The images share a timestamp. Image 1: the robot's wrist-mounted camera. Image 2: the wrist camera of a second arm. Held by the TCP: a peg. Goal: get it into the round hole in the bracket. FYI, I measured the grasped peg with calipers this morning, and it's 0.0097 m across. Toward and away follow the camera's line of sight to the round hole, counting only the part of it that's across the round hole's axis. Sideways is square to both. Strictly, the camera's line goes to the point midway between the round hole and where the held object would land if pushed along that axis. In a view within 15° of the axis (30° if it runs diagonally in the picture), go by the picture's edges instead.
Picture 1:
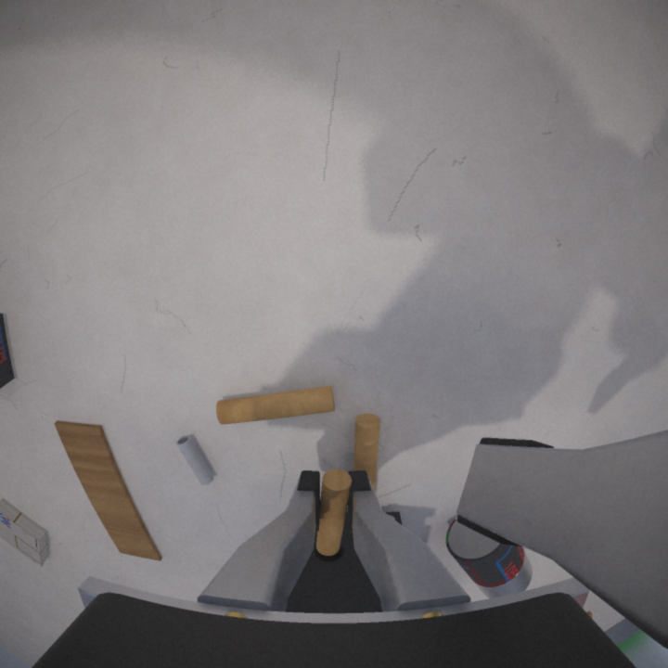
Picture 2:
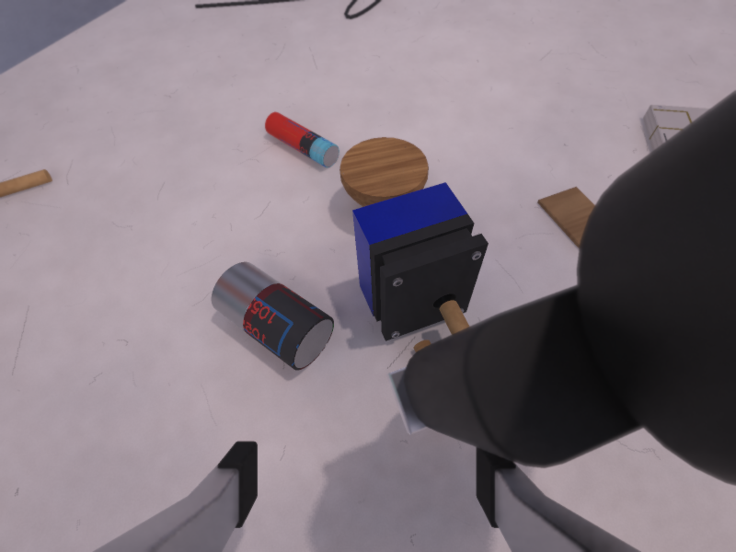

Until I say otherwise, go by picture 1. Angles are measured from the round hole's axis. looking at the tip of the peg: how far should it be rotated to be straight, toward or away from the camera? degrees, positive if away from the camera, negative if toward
-6.4°

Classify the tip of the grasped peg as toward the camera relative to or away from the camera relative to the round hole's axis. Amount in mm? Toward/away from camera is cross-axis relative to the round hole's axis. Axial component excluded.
toward, 0.6 mm

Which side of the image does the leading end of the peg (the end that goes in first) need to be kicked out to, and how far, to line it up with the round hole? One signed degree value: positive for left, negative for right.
-4.3°

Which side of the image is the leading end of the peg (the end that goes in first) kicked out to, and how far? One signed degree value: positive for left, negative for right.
4.3°
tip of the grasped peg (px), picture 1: (327, 546)
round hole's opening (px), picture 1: (329, 549)
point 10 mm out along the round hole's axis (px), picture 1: (328, 536)
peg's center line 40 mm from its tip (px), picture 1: (335, 488)
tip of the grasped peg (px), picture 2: (448, 306)
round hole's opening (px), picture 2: (444, 301)
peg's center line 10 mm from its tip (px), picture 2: (456, 321)
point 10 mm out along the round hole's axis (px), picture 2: (453, 317)
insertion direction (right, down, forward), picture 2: [-0.35, -0.77, 0.54]
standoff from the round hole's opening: 3.6 mm
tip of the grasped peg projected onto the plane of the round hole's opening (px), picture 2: (445, 300)
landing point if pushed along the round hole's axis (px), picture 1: (328, 550)
